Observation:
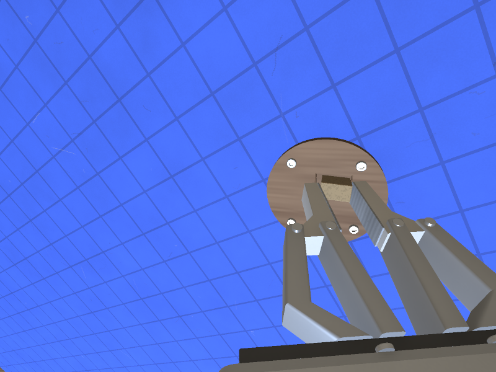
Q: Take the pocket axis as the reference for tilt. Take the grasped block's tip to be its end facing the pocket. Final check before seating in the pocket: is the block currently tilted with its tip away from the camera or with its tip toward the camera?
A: It is tilted with its tip 13° away from the camera.
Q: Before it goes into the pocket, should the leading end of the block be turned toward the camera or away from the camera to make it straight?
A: toward
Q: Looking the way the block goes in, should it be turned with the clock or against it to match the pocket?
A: Against it
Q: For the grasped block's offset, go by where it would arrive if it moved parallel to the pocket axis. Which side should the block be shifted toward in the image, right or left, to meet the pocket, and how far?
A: Left, 1 mm
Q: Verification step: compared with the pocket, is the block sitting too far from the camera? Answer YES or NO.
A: NO
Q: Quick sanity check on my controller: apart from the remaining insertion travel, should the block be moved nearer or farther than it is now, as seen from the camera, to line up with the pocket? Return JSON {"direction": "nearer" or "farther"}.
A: {"direction": "farther"}
